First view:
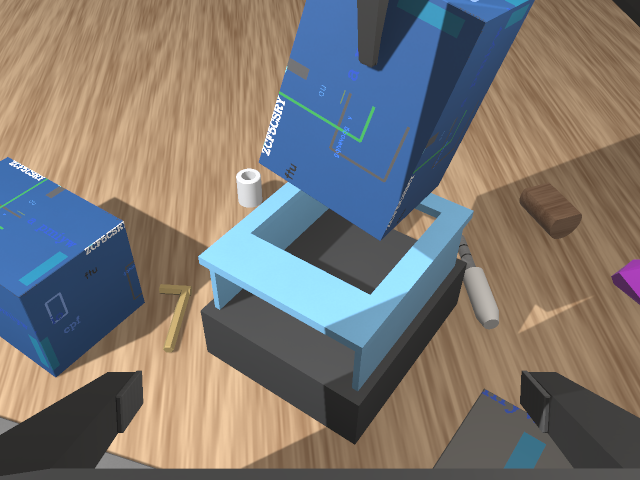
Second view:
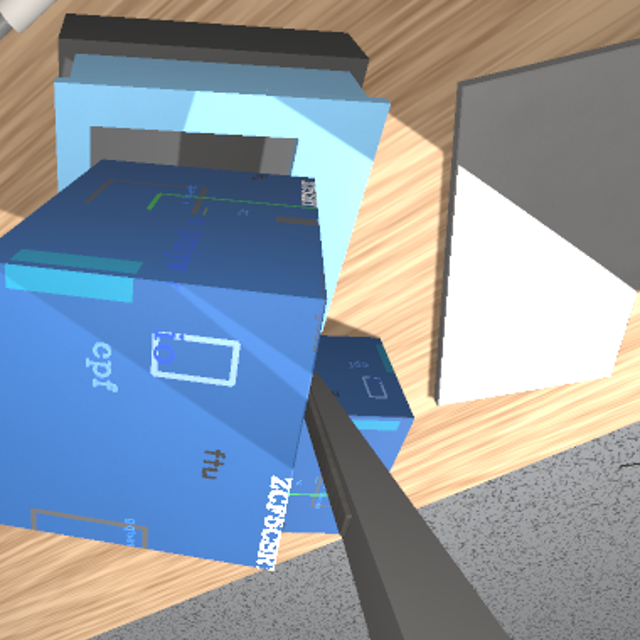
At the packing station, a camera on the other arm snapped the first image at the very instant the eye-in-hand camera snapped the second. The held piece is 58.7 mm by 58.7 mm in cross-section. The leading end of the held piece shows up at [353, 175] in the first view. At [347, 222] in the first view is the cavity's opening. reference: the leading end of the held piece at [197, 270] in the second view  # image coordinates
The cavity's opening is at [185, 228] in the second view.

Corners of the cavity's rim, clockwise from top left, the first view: [250, 233], [330, 164], [441, 212], [370, 294]
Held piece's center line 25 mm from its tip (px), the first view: [373, 125]
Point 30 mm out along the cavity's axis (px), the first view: [351, 170]
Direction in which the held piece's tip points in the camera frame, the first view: [-0.30, 0.73, 0.61]
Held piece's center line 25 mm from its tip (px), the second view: [185, 301]
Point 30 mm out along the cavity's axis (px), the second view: [189, 277]
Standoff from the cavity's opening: 30 mm
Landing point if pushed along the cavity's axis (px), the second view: [191, 221]
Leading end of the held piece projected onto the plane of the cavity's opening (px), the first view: [349, 227]
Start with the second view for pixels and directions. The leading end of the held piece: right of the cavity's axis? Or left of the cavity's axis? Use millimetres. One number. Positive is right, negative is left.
2
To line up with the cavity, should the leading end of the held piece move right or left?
Left
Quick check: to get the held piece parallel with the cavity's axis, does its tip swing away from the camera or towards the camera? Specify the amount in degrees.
Towards, 14°
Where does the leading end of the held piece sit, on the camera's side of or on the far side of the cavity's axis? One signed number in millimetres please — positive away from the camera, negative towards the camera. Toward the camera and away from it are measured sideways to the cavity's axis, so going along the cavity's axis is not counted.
-2
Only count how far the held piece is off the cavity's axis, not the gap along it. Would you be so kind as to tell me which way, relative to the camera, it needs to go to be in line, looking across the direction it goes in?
Away from the camera
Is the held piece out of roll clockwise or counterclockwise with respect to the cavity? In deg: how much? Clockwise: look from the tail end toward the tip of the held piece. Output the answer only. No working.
Counterclockwise, 2°
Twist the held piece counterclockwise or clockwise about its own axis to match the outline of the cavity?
Clockwise
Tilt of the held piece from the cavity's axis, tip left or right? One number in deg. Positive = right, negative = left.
10
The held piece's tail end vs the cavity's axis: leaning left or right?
Left
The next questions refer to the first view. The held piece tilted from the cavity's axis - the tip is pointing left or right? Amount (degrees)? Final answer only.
Left, 16°
